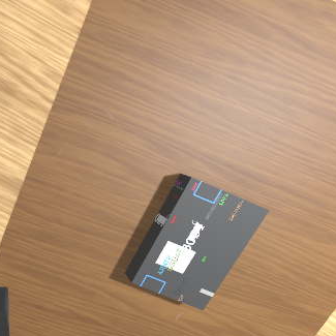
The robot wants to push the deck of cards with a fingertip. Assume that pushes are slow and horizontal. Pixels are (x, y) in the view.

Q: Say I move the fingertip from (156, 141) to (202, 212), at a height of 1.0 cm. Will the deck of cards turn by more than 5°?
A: Yes.
